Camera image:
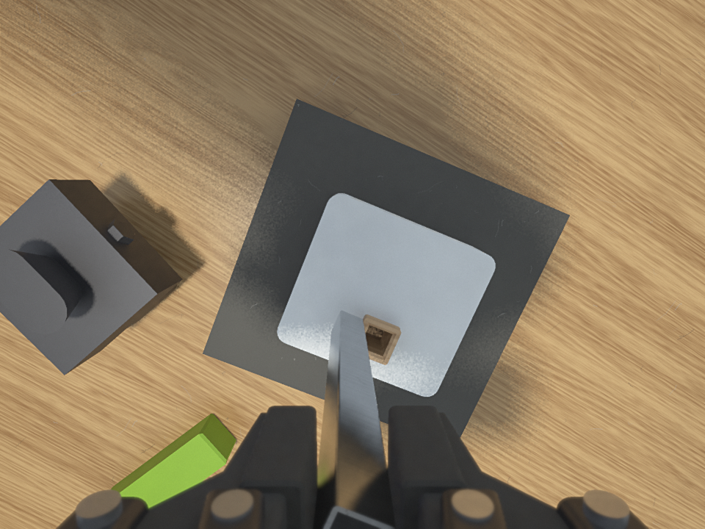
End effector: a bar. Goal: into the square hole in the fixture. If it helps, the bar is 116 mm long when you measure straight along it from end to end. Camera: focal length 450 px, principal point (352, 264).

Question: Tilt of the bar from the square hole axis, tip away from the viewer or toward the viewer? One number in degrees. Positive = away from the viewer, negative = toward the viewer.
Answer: +2
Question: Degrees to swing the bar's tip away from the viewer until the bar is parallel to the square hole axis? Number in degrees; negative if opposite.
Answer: -2
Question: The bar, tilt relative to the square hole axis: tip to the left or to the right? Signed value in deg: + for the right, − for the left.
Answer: -1
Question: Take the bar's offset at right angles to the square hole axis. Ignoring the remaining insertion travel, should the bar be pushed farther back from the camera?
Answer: Yes.
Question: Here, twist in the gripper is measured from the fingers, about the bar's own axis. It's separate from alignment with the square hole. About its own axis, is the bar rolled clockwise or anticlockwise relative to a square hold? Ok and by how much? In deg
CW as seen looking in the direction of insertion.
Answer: 24° clockwise
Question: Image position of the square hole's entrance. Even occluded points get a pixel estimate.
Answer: (376, 341)
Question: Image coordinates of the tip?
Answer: (347, 326)
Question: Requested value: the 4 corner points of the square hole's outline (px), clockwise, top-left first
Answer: (369, 325), (392, 335), (383, 357), (359, 348)
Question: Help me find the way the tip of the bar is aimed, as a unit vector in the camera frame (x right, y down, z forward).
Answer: [-0.02, -0.13, 0.99]
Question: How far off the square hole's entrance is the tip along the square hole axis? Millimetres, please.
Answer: 4.6 mm
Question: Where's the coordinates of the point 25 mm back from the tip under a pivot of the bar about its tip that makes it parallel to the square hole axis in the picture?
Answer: (346, 348)
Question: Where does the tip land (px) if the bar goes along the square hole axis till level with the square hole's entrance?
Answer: (347, 322)
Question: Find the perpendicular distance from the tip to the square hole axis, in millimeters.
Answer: 14.5
